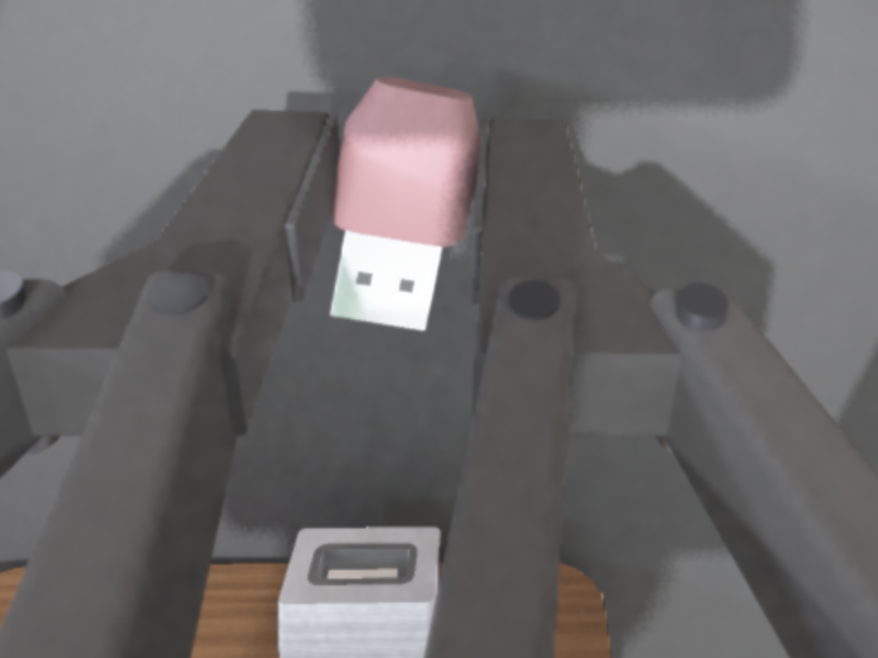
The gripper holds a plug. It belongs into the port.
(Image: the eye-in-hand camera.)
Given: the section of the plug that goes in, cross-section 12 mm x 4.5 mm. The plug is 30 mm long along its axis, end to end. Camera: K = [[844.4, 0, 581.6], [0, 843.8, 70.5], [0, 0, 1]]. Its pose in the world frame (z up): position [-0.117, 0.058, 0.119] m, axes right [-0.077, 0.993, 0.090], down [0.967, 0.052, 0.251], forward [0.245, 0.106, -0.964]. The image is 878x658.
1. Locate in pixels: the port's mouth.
(363,563)

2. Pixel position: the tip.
(379,316)

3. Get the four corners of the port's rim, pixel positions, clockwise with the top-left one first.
(322,550), (410,549), (406,577), (315,578)

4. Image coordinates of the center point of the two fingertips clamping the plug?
(411,149)

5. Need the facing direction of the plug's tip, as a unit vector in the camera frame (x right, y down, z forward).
[-0.22, 0.97, 0.14]

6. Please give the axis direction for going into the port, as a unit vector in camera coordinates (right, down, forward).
[-0.08, 0.97, 0.24]

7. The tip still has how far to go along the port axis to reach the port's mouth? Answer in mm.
41.2 mm

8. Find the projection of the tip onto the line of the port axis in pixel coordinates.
(368,305)

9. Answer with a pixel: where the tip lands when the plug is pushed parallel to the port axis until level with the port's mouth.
(374,578)

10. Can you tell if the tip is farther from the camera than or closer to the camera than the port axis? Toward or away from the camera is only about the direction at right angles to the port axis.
Closer

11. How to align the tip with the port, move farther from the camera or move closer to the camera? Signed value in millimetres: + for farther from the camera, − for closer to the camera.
2.8

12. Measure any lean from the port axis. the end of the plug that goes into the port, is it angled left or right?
left

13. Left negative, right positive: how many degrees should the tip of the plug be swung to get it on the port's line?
9°

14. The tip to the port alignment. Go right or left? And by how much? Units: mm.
1.5 mm left

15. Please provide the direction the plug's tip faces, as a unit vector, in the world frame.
[0.99, -0.15, 0.09]

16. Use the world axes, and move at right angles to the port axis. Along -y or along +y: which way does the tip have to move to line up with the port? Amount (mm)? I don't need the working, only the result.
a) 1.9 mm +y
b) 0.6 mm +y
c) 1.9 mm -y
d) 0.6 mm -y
c

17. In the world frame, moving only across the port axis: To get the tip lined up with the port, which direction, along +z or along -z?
-z

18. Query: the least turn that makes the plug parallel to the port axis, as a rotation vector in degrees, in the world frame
[0, 5, 9]

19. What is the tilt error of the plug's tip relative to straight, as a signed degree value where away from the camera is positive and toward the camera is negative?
-4°

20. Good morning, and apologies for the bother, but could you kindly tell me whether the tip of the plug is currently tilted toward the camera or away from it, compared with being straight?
Toward
